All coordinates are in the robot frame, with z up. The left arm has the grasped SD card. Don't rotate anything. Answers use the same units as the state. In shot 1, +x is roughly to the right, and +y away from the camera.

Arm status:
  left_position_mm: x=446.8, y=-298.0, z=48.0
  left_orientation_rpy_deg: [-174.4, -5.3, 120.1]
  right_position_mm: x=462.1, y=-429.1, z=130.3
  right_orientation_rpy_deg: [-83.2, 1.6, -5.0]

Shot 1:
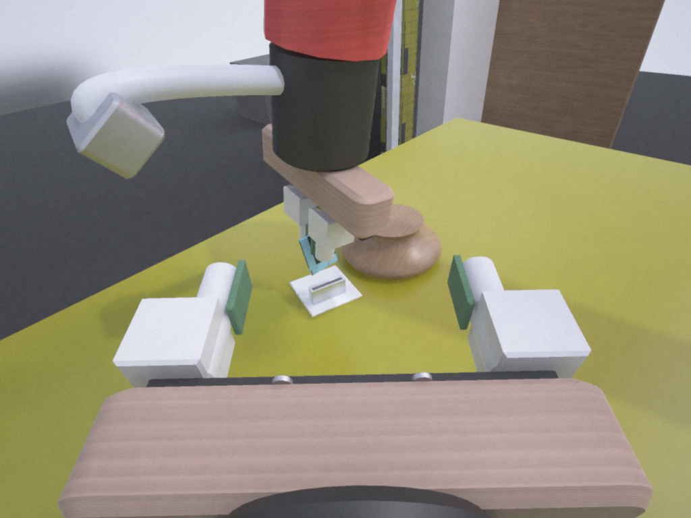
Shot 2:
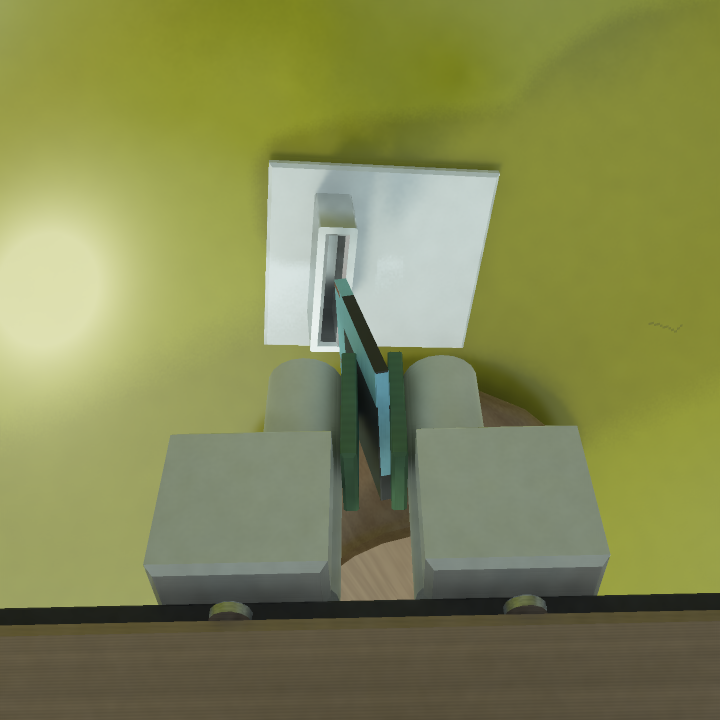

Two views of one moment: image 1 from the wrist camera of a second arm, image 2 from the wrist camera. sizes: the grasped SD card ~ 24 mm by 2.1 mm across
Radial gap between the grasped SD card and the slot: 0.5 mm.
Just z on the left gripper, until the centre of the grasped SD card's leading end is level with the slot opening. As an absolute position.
x=446.8, y=-298.0, z=33.0
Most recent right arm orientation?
[-83.2, 1.6, -5.0]
